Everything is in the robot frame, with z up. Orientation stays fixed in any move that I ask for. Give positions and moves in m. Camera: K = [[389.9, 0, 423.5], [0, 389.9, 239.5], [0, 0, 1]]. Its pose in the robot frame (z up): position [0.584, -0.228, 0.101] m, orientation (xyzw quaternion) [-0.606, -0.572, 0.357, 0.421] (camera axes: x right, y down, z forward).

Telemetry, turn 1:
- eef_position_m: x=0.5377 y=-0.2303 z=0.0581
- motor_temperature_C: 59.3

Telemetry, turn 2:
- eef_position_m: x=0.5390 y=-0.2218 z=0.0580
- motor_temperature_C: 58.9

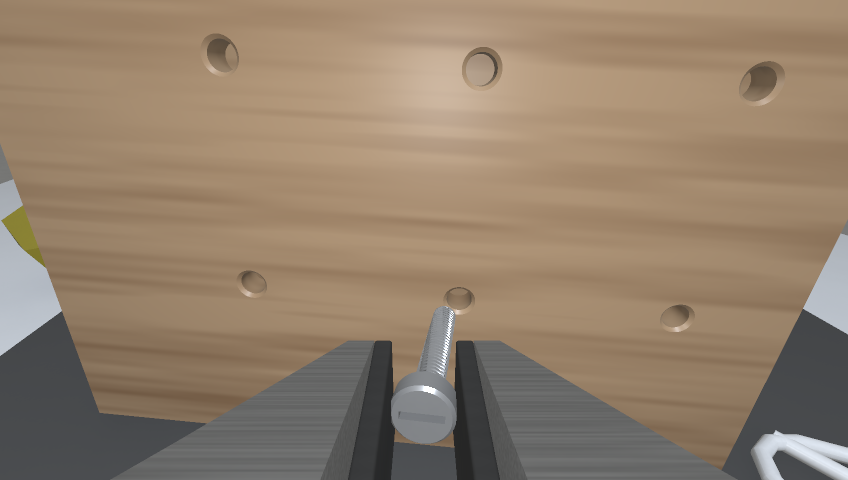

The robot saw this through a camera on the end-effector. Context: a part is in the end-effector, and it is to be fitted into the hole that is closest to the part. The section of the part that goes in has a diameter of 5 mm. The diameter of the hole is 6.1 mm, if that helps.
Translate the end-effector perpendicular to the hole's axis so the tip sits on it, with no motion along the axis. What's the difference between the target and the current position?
x=0.0006 y=0.0034 z=-0.0020
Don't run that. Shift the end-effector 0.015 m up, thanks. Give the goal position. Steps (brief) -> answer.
Now at x=0.5390 y=-0.2218 z=0.0580
Move by x=0.0000 y=0.0000 z=0.0150
x: 0.5390 + 0.0000 = 0.5390
y: -0.2218 + 0.0000 = -0.2218
z: 0.0580 + 0.0150 = 0.0730
Answer: x=0.5390 y=-0.2218 z=0.0730
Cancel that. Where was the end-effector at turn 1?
x=0.5377 y=-0.2303 z=0.0581
